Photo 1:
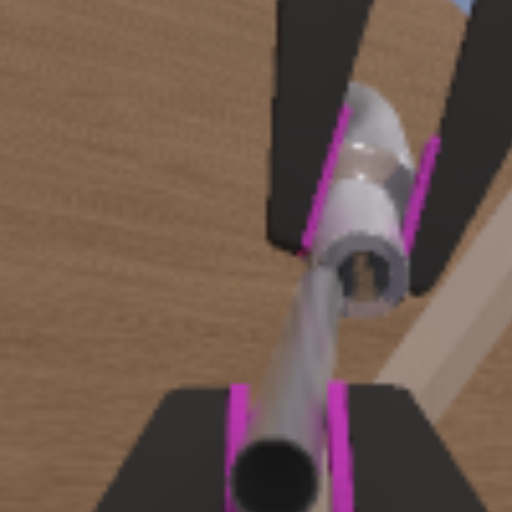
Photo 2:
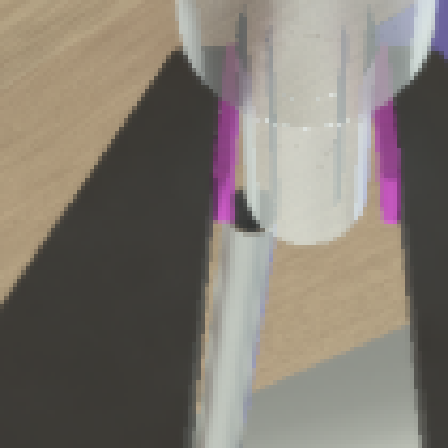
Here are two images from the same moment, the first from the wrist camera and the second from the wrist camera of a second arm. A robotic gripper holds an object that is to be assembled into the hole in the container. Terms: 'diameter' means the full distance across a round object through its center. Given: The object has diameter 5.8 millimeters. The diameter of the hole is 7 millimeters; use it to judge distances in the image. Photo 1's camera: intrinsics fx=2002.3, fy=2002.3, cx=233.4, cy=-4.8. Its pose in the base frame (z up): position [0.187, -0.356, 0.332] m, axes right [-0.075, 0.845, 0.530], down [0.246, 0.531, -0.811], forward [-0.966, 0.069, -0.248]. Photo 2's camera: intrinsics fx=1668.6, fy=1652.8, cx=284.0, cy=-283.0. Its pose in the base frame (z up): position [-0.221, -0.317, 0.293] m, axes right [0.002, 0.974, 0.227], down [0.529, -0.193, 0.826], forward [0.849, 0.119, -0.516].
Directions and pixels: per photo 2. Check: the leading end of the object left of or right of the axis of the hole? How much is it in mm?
6 mm left
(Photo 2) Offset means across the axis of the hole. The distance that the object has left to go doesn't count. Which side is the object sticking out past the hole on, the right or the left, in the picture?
left
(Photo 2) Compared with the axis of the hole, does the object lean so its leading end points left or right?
Right
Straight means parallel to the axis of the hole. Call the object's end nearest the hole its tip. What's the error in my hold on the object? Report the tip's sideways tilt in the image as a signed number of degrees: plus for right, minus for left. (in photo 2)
6°
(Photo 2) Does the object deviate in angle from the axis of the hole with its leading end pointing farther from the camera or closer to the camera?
Farther
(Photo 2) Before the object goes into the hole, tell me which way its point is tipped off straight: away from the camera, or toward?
Away
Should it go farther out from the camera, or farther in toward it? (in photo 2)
Farther in toward the camera, 2 mm.
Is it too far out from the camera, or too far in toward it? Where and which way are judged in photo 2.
Too far out from the camera, 2 mm.
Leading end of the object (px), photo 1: [319, 290]
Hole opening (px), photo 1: [363, 276]
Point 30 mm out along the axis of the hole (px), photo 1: [374, 344]
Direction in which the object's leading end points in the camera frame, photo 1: [0.07, 0.05, 1.00]
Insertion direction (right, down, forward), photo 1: [0.02, -0.12, 0.99]
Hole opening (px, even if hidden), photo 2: [306, 188]
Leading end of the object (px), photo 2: [251, 210]
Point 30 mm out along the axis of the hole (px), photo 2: [306, 299]
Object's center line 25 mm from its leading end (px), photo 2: [235, 328]
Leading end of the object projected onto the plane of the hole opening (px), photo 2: [249, 174]
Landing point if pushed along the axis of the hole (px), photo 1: [318, 272]
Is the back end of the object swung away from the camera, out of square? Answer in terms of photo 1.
No
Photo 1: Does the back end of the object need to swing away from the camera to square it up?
Yes
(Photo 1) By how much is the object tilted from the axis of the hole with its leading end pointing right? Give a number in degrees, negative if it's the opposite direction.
1
